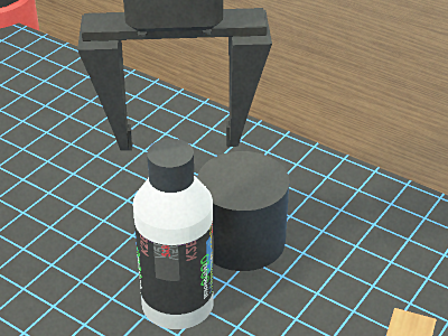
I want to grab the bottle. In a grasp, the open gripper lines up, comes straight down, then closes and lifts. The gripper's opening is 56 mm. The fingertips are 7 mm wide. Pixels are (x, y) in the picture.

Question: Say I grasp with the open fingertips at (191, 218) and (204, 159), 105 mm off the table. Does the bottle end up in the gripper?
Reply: No
